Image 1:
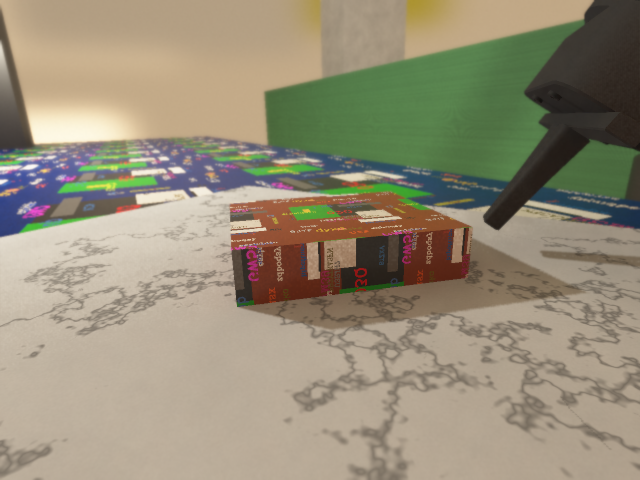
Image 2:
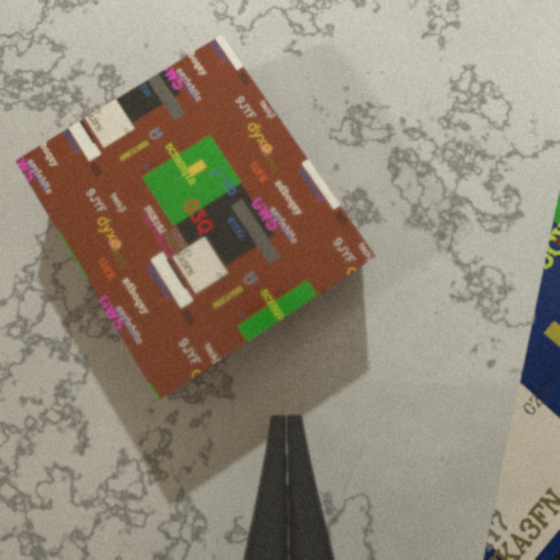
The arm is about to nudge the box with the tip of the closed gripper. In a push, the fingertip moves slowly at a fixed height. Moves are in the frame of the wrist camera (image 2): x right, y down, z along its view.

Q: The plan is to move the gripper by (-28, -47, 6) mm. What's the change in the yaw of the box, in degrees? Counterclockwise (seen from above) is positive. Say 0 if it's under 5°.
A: -9
